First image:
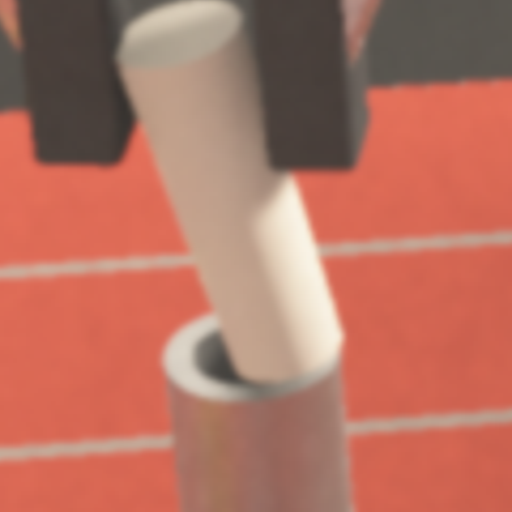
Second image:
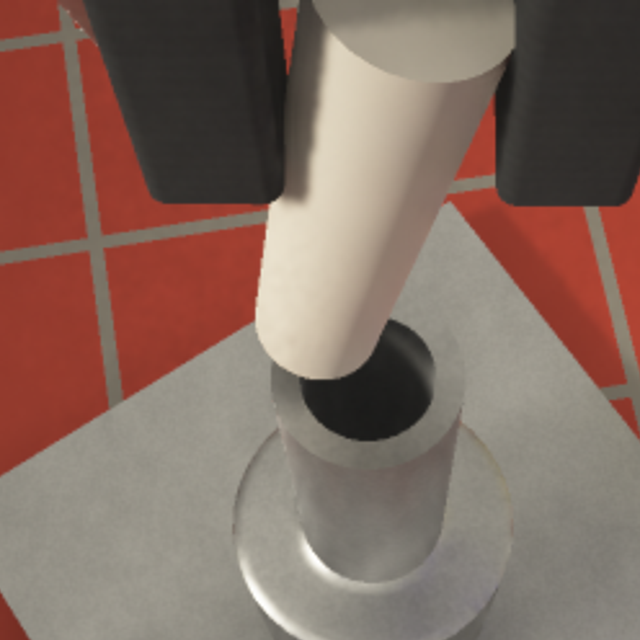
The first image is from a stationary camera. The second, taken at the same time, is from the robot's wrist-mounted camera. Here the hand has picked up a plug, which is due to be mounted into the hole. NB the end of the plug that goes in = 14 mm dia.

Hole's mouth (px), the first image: (252,353)
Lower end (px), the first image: (288,350)
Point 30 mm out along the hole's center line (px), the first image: (231,135)
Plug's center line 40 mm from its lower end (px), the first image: (187,62)
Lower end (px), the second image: (317,322)
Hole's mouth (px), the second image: (368,377)
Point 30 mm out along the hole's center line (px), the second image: (362,206)
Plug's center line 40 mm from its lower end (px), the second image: (404,29)
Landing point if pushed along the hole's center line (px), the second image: (319,338)
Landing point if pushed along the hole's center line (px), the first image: (290,374)

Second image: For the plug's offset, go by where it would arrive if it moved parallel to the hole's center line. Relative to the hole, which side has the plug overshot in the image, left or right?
Left

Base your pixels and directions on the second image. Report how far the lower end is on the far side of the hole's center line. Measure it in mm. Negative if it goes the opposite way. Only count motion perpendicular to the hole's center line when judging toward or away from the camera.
+4.9

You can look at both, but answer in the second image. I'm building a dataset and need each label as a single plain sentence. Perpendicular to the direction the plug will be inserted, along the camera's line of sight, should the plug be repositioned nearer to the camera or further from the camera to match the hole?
It should be repositioned nearer to the camera.
